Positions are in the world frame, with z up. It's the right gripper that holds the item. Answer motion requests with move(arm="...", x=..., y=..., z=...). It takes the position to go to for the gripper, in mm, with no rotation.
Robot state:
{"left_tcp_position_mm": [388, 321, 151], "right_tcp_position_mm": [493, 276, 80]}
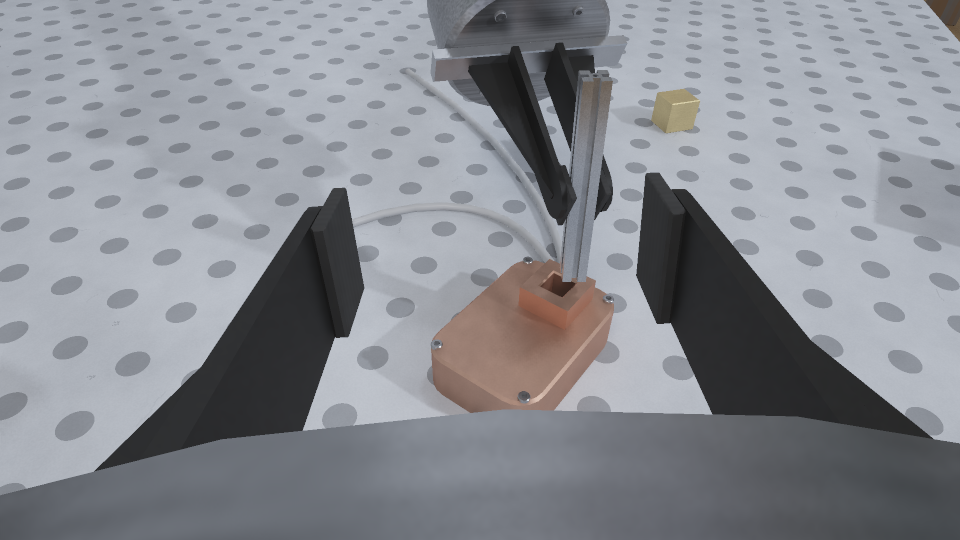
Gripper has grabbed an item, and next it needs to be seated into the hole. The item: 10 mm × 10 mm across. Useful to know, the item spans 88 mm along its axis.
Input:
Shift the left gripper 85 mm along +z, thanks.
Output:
move(arm="left", x=388, y=321, z=236)

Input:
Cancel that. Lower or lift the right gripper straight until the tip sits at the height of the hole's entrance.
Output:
move(arm="right", x=493, y=276, z=70)
